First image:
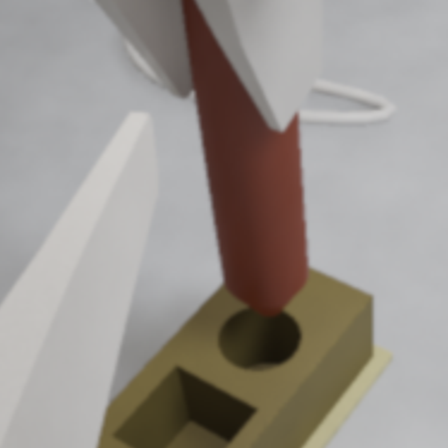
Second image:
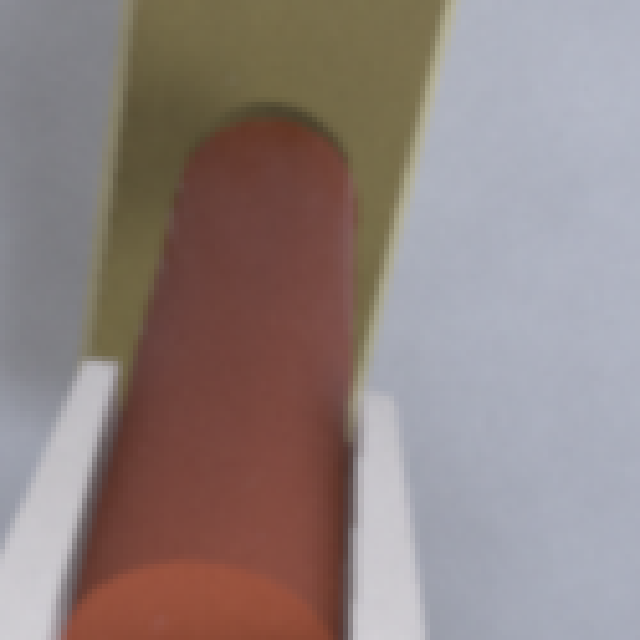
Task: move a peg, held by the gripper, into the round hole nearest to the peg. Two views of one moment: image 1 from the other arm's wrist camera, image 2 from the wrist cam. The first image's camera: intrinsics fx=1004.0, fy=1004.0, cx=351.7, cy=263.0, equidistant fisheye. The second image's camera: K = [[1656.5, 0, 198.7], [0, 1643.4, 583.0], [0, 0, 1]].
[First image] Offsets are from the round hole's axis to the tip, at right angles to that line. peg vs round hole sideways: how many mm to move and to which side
4.0 mm, left
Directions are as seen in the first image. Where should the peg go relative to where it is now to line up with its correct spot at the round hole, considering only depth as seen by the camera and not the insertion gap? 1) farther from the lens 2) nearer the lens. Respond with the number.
2
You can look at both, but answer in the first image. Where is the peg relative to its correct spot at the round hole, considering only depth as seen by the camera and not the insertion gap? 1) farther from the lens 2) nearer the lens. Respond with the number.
1
